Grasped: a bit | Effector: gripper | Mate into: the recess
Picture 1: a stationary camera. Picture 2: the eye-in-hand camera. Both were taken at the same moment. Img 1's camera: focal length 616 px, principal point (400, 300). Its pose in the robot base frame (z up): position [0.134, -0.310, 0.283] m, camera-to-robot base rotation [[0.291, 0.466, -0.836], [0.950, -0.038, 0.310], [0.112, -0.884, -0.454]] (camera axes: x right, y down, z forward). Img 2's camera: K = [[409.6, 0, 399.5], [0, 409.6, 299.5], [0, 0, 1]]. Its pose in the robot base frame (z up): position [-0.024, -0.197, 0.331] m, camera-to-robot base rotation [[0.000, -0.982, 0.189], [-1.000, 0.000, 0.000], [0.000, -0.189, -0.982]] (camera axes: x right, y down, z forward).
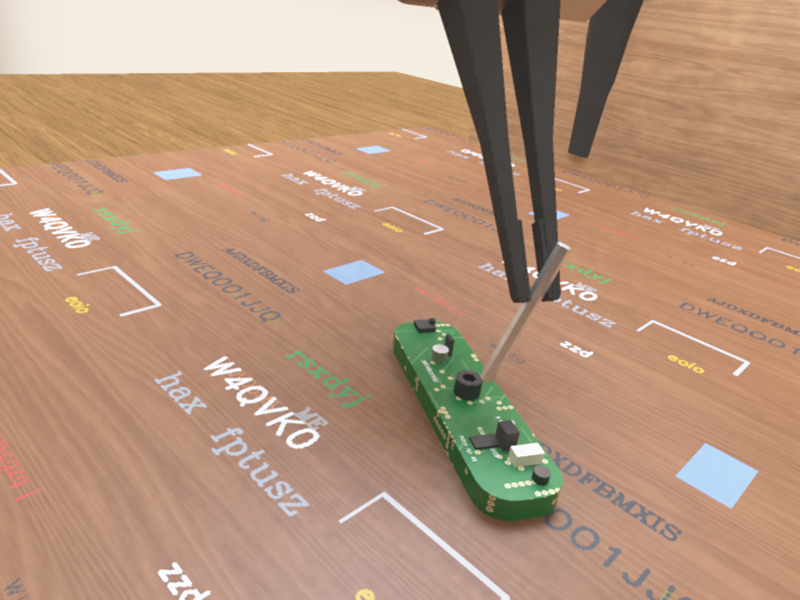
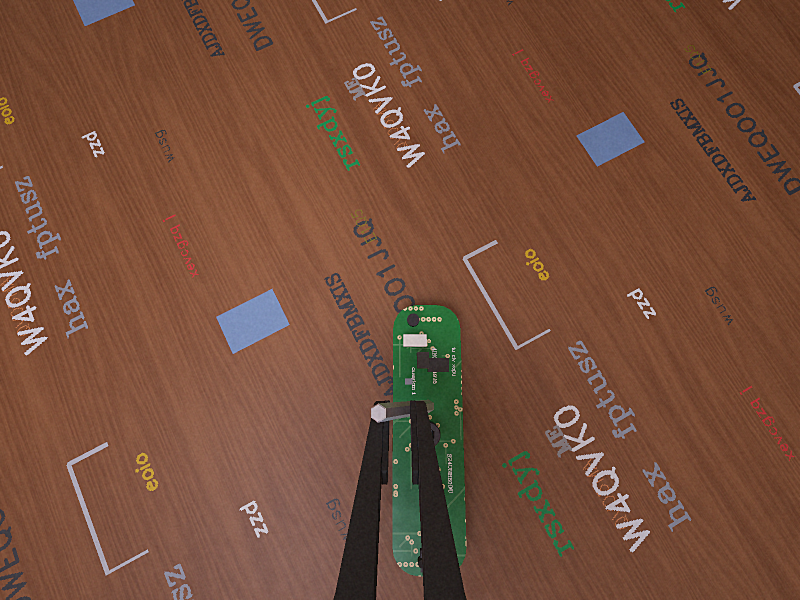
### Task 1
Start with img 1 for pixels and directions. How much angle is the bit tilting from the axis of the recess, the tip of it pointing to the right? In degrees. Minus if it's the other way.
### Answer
-17
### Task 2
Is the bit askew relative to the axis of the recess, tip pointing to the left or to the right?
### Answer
left
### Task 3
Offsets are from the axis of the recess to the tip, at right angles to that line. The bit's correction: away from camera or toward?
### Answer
Away from the camera.
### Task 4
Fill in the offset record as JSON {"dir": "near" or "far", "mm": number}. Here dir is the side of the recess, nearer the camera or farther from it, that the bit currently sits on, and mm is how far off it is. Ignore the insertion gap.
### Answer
{"dir": "near", "mm": 10.8}
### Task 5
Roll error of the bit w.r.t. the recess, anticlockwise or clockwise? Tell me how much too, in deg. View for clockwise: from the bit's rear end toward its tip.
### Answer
0°
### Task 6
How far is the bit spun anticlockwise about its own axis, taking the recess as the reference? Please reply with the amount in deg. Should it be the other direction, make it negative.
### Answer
0
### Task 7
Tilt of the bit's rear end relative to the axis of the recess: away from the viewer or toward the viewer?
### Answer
away
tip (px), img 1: (485, 379)
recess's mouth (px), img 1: (469, 377)
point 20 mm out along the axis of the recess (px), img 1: (478, 334)
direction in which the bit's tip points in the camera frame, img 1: [-0.42, 0.84, 0.35]
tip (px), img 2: (429, 406)
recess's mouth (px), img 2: (428, 435)
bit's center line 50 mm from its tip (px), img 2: (387, 411)
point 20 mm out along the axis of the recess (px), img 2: (431, 442)
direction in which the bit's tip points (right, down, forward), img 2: [0.32, 0.21, 0.93]
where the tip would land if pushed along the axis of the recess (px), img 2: (427, 405)
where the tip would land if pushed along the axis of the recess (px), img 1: (482, 396)
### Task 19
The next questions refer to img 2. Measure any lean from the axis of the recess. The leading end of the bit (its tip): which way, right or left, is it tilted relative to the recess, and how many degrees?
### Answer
Right, 19°
